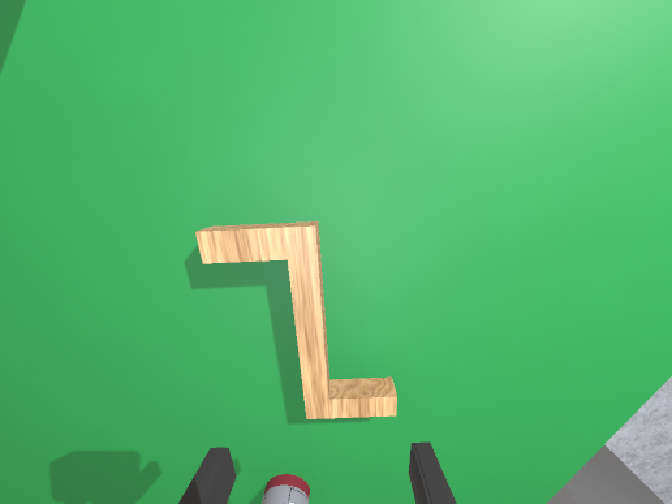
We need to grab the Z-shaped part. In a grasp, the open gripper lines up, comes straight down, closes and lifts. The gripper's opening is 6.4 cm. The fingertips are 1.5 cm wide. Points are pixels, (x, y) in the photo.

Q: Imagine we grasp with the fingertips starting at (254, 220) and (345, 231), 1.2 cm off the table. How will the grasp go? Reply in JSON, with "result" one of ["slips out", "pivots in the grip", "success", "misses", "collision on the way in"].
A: {"result": "collision on the way in"}
